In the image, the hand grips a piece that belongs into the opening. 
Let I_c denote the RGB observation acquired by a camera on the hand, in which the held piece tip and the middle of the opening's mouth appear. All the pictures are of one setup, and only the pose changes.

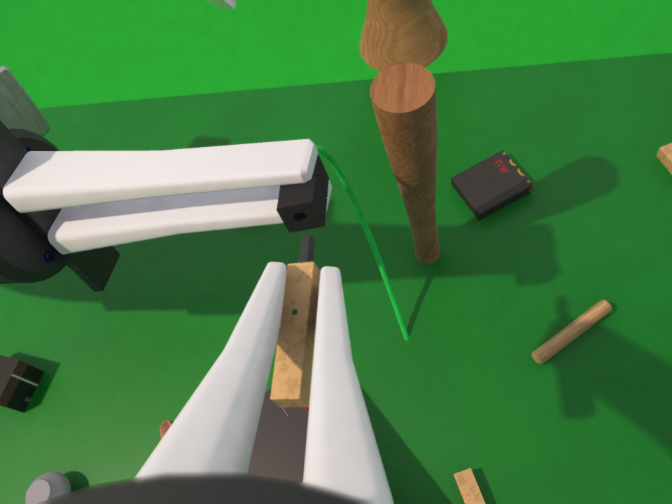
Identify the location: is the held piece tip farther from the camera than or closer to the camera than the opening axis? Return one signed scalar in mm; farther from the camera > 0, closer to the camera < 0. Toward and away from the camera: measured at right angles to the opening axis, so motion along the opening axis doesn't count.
-4.1
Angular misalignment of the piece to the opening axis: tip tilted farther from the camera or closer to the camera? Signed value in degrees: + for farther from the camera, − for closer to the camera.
-8.9
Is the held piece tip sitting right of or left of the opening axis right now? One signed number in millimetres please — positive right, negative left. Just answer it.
3.1
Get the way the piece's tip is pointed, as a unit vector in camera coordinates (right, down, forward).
[0.07, -0.86, 0.51]

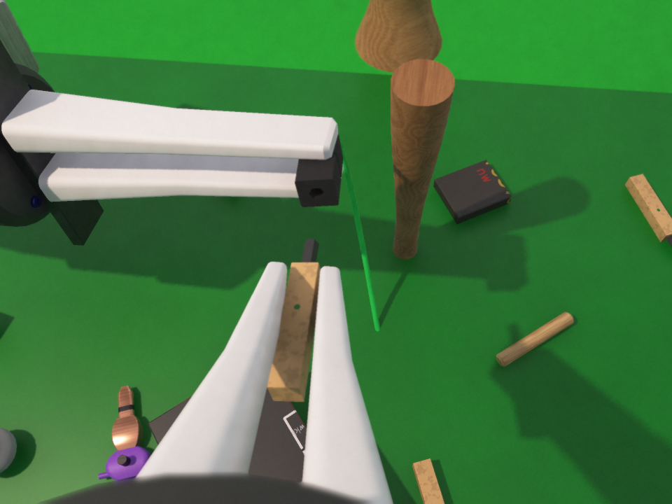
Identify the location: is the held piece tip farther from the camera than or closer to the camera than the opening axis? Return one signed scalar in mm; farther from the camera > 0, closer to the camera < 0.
2.9
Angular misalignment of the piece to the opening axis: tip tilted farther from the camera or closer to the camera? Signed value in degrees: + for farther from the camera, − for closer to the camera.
0.2
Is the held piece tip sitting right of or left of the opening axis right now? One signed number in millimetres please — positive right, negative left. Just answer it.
0.5
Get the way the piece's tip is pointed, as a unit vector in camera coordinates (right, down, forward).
[0.10, -0.76, 0.64]

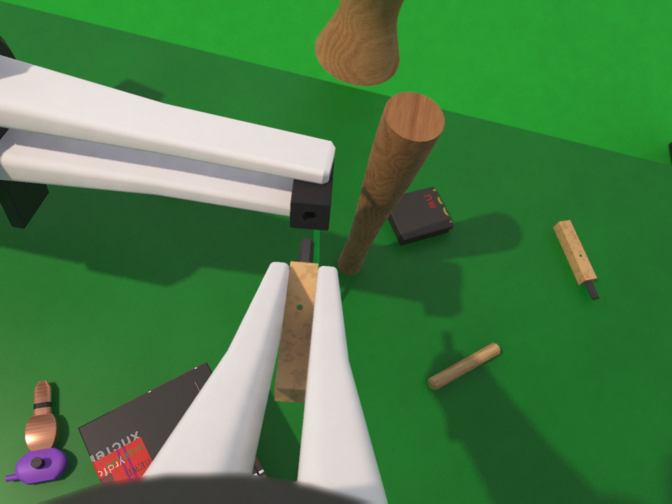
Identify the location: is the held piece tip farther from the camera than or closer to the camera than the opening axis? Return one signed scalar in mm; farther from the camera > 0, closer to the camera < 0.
0.0
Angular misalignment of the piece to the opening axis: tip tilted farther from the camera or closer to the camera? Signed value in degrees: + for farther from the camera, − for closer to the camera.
0.0
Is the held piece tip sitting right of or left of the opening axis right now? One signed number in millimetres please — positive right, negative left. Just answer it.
0.0
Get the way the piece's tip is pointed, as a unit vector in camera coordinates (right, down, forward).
[0.05, -0.77, 0.63]

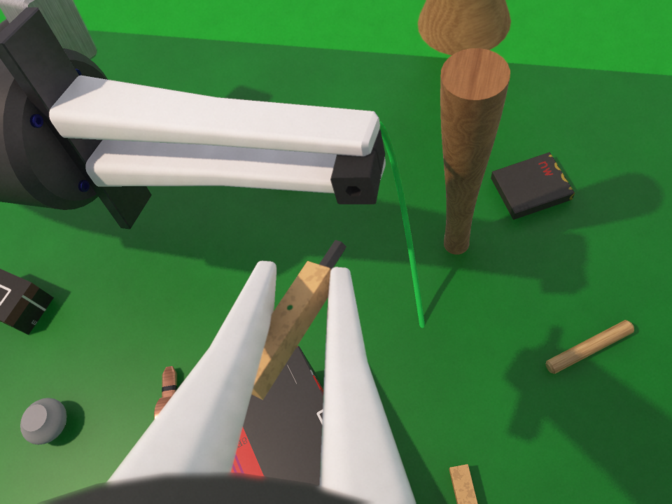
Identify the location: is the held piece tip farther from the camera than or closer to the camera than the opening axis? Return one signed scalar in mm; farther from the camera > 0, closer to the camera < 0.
5.9
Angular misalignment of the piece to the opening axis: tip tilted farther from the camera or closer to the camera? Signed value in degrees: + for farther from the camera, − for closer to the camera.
-9.0
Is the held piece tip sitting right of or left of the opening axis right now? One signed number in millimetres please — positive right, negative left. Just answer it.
-0.4
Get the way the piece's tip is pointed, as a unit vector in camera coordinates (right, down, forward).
[0.49, -0.75, 0.44]

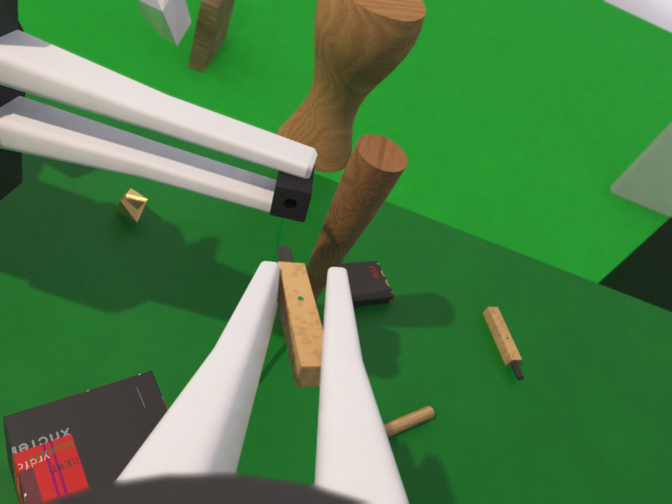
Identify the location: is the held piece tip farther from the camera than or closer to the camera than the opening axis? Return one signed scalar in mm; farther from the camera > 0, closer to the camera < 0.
0.2
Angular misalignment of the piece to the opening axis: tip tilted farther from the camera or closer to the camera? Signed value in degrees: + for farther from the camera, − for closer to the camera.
-1.0
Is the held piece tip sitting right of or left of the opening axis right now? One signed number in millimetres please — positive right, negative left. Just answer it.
0.0
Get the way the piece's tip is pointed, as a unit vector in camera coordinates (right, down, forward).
[-0.22, -0.61, 0.76]
